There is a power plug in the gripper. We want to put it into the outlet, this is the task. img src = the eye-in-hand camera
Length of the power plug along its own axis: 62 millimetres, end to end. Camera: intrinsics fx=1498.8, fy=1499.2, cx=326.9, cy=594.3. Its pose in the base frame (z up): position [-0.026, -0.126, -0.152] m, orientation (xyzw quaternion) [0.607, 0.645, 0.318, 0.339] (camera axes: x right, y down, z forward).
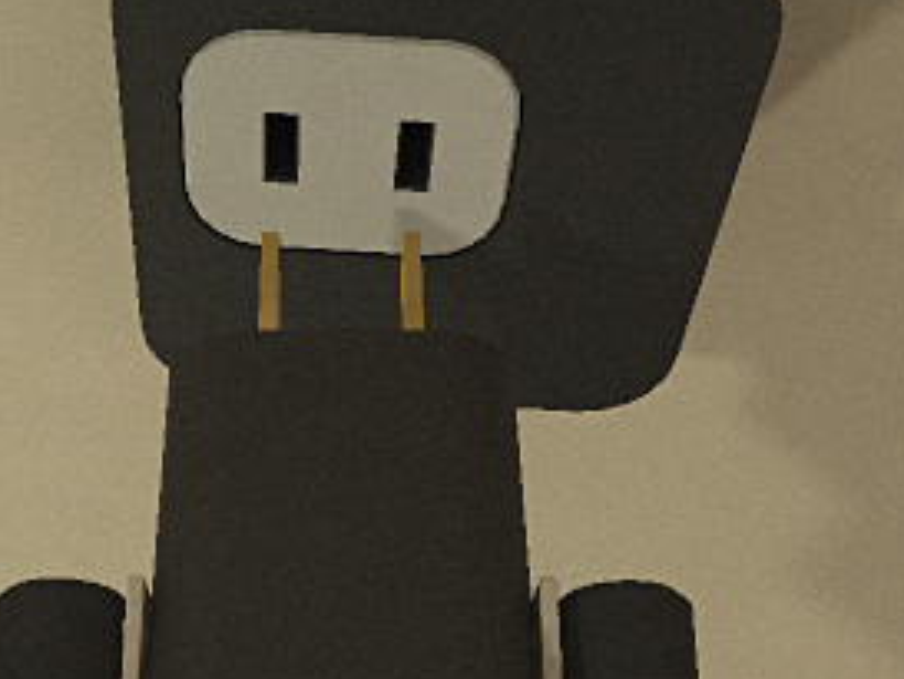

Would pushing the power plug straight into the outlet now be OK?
Not yet. Swing the power plug's tail end 3° to the left and 2° toward the viewer, pivoting on its tip. Turn it 2° clockwise, as seen from its tail end. Shift the power plug 2 mm toward the viewer. Then push it straight in.
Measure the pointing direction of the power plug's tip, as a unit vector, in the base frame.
[-0.04, -0.05, -1.00]
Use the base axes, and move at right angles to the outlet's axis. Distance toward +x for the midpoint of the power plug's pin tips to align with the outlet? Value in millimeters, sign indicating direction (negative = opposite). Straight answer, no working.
-2
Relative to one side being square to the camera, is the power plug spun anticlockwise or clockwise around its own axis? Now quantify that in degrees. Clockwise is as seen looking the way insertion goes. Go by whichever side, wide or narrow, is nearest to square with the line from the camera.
0°
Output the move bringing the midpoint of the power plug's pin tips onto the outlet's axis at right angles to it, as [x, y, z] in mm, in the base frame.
[-1.7, 0.0, 0.0]
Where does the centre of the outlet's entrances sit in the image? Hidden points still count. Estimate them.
(347, 153)
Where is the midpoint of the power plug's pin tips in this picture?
(340, 253)
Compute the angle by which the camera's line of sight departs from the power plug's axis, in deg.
45°
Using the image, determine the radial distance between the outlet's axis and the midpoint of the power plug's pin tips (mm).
2 mm
